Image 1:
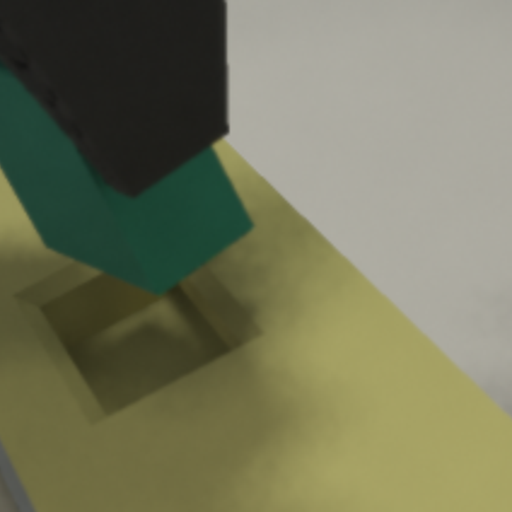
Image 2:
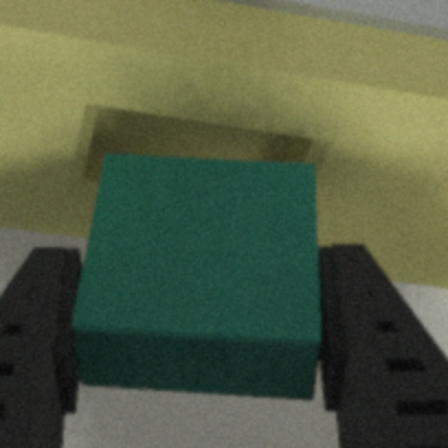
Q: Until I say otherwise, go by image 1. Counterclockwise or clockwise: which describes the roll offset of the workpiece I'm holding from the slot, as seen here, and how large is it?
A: Counterclockwise, 13°.
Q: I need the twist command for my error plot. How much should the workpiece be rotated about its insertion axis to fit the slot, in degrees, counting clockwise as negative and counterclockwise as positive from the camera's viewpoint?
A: -13°
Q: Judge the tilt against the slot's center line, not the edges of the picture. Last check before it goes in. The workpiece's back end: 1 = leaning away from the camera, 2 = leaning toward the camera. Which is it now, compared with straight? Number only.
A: 1
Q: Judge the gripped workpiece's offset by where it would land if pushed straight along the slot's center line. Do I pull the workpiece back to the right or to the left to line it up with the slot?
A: left
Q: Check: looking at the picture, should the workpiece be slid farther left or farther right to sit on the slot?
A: Farther left
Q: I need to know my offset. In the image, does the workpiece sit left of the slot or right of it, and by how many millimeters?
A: Right of it, 5.0 mm
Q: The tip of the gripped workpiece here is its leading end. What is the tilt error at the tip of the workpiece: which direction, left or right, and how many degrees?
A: Right, 2°
